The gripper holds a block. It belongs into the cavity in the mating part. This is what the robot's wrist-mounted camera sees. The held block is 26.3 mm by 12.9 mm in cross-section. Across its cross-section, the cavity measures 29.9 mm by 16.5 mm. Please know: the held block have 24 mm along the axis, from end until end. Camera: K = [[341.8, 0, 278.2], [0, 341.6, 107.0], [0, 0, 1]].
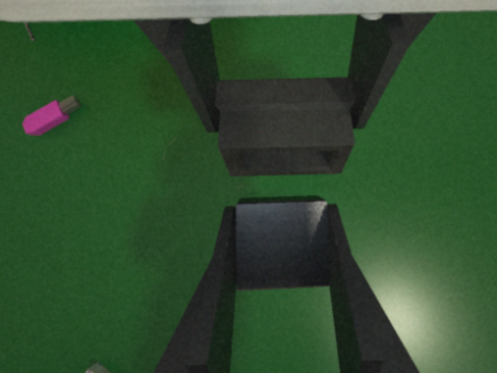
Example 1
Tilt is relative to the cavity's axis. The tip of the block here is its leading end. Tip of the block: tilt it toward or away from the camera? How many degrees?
Away, 20.8°

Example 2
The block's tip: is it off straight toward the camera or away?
Toward, by 20.8°.

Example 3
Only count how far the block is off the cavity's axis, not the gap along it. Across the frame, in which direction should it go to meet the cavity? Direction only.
right

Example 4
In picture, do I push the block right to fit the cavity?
Yes
